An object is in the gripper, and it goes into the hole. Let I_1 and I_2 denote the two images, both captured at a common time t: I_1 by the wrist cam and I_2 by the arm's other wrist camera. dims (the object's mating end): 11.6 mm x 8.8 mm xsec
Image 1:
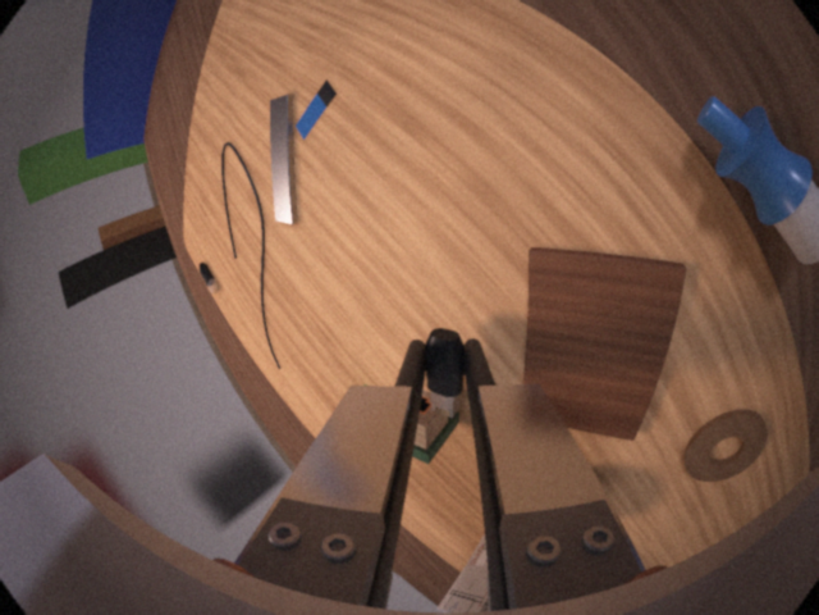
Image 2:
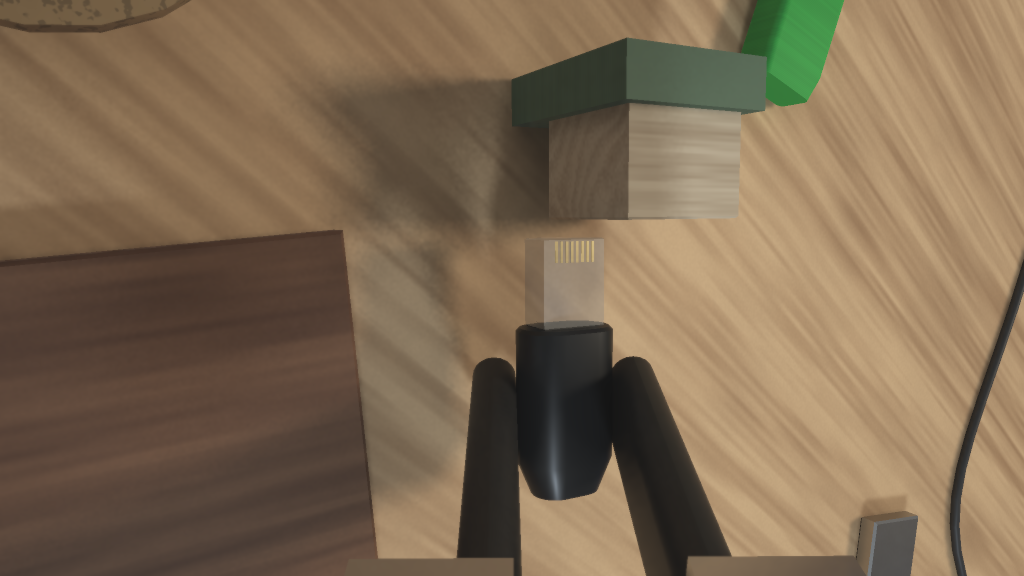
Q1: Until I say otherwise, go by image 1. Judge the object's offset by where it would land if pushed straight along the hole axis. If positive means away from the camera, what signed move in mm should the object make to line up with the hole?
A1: +8.0 mm
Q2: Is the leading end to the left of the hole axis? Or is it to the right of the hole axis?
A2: right
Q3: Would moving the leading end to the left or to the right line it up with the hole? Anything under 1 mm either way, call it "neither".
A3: left
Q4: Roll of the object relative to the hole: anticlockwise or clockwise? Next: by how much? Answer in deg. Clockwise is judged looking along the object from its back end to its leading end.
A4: 2° anticlockwise
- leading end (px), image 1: (444, 410)
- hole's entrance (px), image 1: (417, 404)
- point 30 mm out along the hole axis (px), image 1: (413, 357)
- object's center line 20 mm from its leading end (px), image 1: (445, 379)
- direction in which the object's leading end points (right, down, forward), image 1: [0.07, 0.89, 0.45]
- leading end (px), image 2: (564, 237)
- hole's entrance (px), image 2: (640, 218)
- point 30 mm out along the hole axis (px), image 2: (638, 383)
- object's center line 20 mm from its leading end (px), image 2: (564, 354)
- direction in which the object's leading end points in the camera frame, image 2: [-0.01, -1.00, -0.10]
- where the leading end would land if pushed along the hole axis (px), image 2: (564, 220)
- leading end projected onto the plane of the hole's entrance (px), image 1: (444, 414)
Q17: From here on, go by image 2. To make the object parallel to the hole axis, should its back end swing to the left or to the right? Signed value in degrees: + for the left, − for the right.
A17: 0
